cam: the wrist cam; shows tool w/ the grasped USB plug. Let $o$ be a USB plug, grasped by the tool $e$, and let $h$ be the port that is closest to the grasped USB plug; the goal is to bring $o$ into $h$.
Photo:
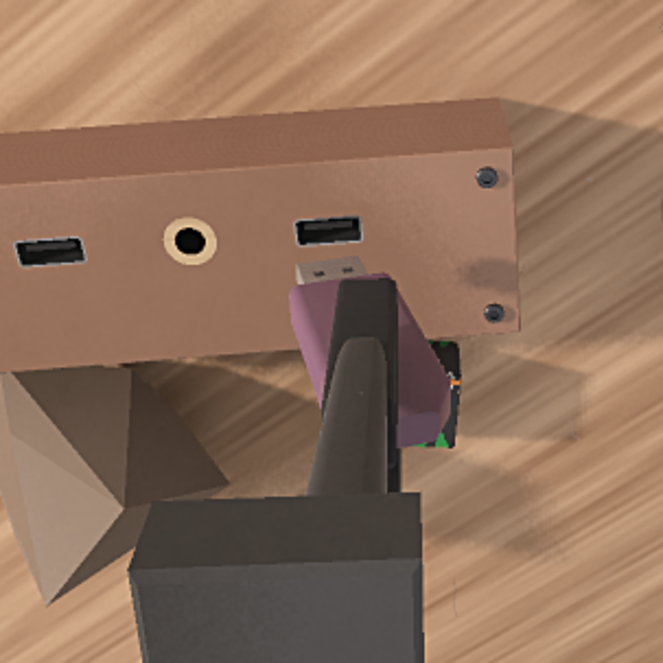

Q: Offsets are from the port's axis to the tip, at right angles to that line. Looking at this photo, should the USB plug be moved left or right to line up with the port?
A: It should be moved left.
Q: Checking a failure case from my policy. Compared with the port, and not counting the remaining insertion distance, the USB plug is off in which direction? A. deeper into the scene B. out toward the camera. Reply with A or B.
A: A
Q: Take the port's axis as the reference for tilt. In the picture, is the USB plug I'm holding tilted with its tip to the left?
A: Yes
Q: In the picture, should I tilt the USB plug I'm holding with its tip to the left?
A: No
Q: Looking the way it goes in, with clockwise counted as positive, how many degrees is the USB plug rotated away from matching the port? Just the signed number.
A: +3.7
